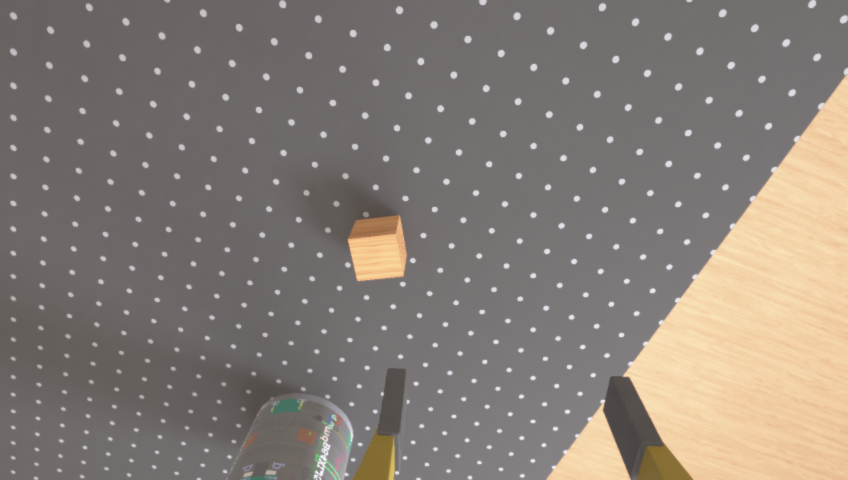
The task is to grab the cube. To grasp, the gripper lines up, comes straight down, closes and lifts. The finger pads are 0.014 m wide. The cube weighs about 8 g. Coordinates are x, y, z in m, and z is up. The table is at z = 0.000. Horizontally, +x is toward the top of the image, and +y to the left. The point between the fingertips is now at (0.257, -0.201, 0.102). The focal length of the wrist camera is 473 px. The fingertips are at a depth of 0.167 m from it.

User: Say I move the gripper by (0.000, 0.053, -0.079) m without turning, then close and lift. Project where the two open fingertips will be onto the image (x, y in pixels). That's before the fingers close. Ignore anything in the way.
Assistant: (314, 274) and (452, 278)

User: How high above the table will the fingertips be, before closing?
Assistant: 0.023 m

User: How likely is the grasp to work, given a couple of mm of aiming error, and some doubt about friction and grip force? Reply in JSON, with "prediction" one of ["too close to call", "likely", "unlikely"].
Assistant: {"prediction": "too close to call"}

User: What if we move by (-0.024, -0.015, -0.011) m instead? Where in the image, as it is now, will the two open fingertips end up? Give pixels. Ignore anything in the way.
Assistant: (448, 415) and (627, 422)

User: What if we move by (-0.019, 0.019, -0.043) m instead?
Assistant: (372, 350) and (526, 355)
